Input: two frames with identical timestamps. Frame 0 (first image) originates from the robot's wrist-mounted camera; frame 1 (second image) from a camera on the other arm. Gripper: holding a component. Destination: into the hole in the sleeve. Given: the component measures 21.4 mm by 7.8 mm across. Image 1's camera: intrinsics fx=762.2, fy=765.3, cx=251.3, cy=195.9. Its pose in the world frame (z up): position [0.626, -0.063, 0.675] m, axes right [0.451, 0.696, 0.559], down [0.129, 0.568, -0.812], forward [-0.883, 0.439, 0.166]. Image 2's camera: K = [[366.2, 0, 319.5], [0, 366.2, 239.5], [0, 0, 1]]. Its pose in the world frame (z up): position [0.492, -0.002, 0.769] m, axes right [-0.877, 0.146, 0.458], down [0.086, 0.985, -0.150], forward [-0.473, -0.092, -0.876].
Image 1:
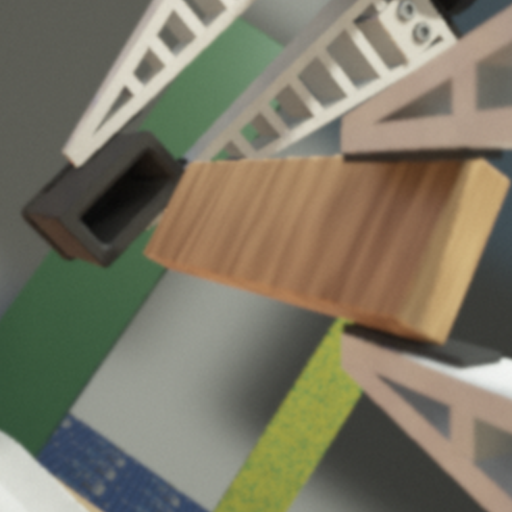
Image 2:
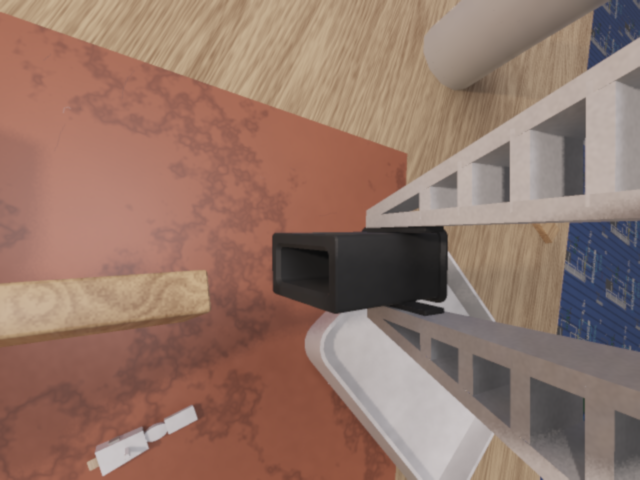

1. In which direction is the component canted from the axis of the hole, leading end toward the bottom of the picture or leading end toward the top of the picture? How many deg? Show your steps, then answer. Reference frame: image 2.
Leading end at [194, 298]
20 mm back along its center line: [77, 310]
If it were straight, that would be at [77, 310]
The difference has a component of 0.0 px toward the bottom of the picture
At about 5.79 px/mm, that's 0.0 / 5.79 = 0.0 mm
Its rear end leans asin(0.0 / 20) = 0° that way
=> 0 degrees
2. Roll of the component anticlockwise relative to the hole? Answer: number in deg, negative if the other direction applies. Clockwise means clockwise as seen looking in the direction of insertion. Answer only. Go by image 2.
+17
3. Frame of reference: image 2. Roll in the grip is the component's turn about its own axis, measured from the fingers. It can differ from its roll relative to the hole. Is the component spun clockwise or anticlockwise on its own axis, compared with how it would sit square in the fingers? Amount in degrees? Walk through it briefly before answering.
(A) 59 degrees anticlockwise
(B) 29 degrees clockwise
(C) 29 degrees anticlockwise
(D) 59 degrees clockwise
Across its leading end, its midline runs from [193, 279] to [196, 317]
Square in the fingers, that would run from [191, 283] to [198, 314]
So it's rolled about 29° clockwise
=> B
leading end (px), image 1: [181, 216]
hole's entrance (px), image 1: [127, 198]
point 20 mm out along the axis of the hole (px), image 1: [158, 200]
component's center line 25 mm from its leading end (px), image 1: [236, 222]
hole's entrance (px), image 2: [299, 268]
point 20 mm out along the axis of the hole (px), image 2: [217, 274]
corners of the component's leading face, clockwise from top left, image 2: [181, 287], [207, 269], [211, 311], [184, 321]
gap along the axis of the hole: 24.8 mm
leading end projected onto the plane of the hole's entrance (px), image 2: [299, 286]
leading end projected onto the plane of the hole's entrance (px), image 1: [141, 211]
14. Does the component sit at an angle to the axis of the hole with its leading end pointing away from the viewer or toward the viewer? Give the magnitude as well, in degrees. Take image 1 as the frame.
0 degrees
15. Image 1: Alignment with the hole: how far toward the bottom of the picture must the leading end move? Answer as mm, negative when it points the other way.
-2.8
